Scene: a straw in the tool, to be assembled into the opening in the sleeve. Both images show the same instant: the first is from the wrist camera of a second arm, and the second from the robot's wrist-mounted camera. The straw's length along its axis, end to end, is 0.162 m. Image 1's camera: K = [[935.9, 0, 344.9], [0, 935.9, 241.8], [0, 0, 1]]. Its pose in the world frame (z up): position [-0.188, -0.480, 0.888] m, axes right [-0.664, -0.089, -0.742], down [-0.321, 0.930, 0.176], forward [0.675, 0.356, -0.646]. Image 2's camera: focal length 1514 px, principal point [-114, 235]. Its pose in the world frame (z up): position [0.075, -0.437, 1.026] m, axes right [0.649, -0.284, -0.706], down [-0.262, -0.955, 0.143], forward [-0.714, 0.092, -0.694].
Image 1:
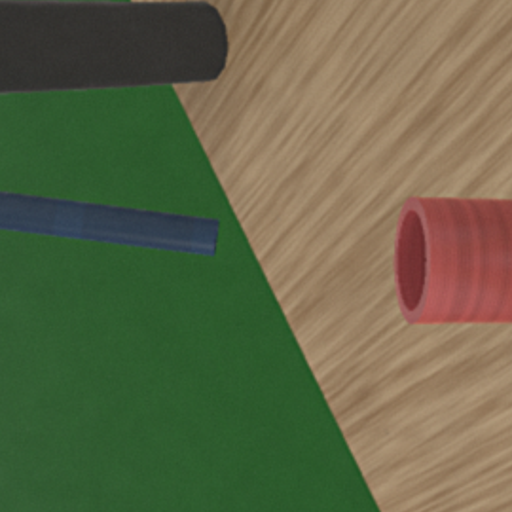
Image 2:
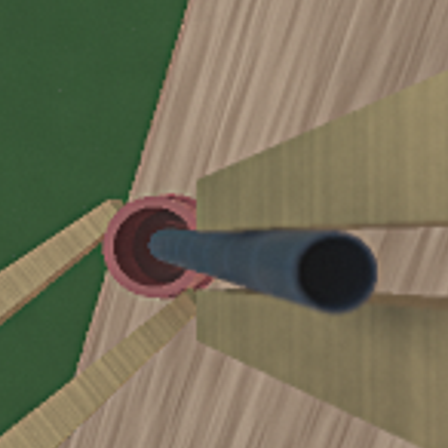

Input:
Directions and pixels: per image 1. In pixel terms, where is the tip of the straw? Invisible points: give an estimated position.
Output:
[216, 237]
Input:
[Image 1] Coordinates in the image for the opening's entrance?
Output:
[410, 260]
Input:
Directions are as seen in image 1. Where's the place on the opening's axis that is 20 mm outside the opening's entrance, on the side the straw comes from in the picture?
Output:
[281, 259]
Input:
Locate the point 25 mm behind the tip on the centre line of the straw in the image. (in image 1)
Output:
[47, 216]
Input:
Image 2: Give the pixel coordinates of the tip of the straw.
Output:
[165, 245]
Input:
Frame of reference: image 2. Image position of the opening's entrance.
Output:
[153, 246]
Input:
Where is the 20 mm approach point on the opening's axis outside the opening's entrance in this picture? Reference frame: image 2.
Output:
[141, 247]
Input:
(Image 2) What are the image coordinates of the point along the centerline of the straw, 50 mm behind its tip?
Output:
[190, 249]
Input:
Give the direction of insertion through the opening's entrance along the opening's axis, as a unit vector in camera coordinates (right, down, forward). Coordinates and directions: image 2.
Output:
[0.28, 0.01, 0.96]
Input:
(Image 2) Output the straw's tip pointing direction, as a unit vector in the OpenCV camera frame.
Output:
[0.11, 0.00, 0.99]
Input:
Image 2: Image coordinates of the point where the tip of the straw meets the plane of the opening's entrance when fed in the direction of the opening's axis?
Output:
[181, 245]
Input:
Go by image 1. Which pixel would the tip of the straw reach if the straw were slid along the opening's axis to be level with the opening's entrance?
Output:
[403, 240]
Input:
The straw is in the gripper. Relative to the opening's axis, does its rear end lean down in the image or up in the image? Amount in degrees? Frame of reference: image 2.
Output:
Down, 1°
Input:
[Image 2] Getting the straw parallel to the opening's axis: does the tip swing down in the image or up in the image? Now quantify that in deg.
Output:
Down, 1°
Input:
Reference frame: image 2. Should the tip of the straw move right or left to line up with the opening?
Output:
Left
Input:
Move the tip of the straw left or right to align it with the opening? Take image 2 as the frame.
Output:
Left
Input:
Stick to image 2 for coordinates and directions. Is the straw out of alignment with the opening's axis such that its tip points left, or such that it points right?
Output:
Left
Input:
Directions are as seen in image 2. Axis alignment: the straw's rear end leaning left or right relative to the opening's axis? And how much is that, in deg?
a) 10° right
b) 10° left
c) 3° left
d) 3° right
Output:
a
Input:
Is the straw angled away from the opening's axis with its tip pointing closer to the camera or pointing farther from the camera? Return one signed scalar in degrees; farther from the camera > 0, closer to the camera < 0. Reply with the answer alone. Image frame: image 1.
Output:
-7
